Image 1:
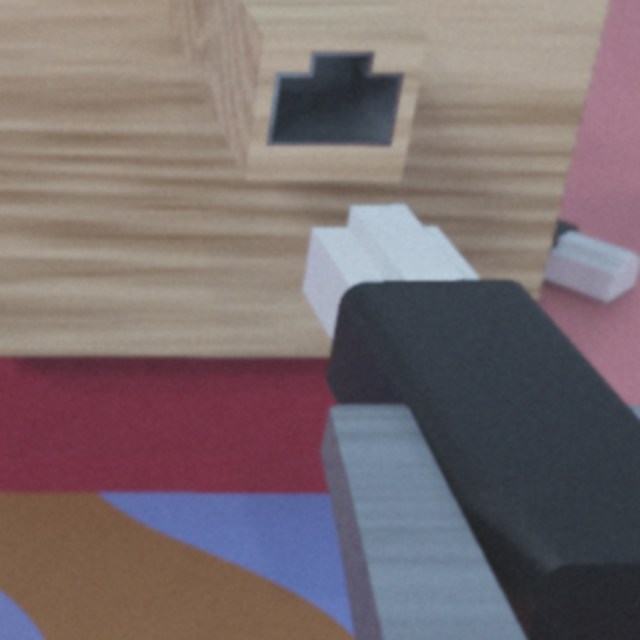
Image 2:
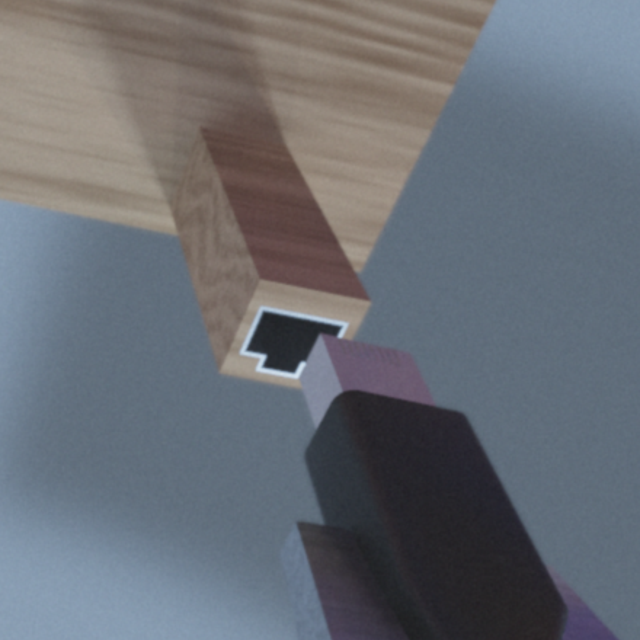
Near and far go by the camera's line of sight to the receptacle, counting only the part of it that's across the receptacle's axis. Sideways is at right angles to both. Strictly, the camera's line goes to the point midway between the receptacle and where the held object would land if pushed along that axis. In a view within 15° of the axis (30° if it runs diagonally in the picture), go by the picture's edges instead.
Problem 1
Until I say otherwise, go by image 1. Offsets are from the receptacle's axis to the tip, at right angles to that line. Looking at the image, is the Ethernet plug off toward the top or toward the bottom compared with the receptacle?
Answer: It's off toward the bottom of the image.
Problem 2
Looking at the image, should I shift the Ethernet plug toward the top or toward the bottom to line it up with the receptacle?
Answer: Shift it toward the top of the image.
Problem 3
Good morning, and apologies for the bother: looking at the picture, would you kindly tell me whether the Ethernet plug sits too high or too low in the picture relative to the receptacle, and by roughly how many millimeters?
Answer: Too low, by 8 mm
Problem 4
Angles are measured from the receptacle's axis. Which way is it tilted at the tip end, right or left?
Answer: left
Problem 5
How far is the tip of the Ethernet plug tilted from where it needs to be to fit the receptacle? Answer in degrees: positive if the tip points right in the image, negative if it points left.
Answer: -2°
